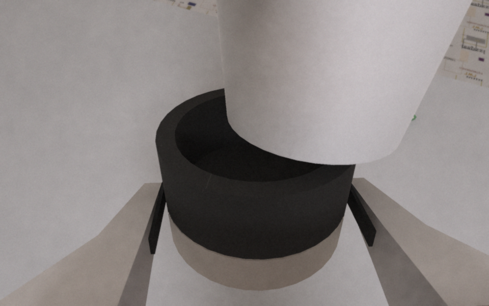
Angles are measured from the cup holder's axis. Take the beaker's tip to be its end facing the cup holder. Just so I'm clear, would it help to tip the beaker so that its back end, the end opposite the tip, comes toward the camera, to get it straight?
Yes

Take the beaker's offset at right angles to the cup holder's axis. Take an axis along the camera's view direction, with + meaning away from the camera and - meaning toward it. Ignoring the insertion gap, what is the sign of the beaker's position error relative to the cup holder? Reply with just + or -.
-

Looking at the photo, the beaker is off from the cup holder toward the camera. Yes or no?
Yes

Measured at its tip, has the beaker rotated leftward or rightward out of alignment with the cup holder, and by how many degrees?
Leftward, 3°

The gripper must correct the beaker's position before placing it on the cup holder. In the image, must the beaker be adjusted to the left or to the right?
To the left
